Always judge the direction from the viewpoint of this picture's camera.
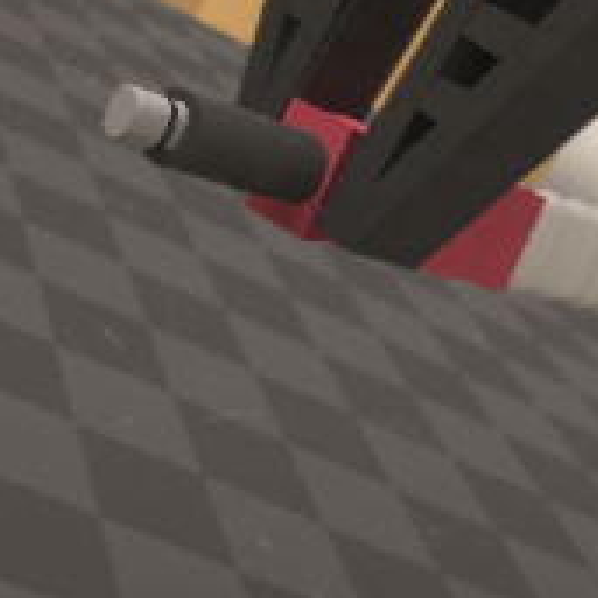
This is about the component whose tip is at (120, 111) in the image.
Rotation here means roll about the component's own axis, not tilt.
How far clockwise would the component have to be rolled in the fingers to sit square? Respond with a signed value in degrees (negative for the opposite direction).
9
